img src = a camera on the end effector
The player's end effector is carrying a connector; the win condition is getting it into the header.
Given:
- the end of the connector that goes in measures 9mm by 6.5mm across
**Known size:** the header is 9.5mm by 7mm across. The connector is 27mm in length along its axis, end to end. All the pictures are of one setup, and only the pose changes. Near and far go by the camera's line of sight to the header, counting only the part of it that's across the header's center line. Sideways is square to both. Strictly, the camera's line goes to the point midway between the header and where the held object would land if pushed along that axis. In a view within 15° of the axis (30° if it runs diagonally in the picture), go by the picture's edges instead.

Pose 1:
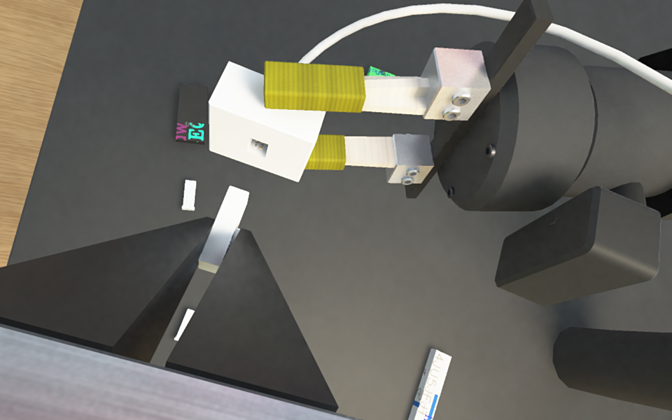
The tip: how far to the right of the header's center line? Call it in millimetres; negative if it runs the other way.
0

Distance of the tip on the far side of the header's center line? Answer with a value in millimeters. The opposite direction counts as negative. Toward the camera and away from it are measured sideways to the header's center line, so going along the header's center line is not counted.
0

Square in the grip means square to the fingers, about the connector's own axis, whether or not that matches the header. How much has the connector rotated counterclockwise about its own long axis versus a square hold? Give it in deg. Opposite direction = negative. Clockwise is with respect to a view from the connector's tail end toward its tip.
0
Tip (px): (238, 194)
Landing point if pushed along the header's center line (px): (257, 147)
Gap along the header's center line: 20 mm

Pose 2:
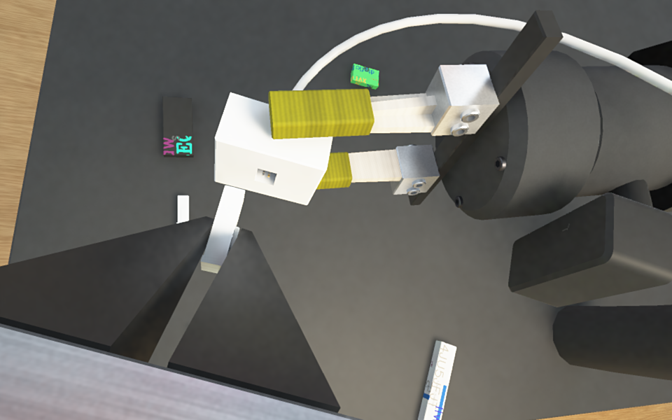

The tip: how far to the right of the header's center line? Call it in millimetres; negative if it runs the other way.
-9

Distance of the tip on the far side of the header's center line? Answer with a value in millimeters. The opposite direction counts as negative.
0

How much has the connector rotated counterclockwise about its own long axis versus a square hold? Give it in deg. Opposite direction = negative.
0
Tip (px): (234, 192)
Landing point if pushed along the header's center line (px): (241, 169)
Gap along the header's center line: 9 mm
